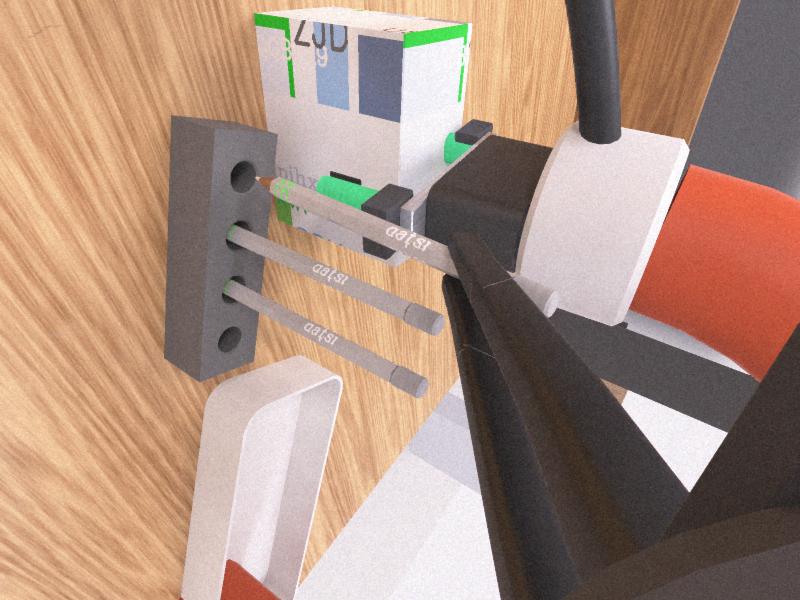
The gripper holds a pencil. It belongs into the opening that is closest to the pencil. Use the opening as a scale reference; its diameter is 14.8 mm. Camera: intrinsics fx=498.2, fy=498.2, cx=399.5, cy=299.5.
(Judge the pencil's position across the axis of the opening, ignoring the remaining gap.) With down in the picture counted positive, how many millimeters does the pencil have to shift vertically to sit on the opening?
1.7 mm
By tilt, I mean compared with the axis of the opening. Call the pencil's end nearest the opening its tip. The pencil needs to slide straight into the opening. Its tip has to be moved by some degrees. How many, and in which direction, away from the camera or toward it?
5 degrees, toward the camera.
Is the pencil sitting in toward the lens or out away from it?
in
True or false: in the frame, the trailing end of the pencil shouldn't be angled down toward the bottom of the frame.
True
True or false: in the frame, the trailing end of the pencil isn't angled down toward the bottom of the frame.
False
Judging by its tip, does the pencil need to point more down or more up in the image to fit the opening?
down
